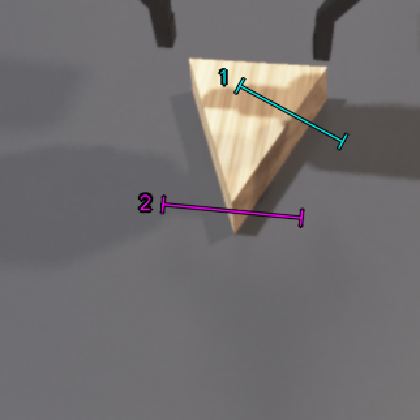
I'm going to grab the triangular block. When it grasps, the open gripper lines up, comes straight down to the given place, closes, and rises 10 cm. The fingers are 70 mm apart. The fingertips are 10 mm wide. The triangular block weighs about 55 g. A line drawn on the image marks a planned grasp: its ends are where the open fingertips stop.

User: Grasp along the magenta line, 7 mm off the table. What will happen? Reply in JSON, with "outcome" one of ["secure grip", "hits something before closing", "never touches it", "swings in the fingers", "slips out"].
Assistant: {"outcome": "secure grip"}
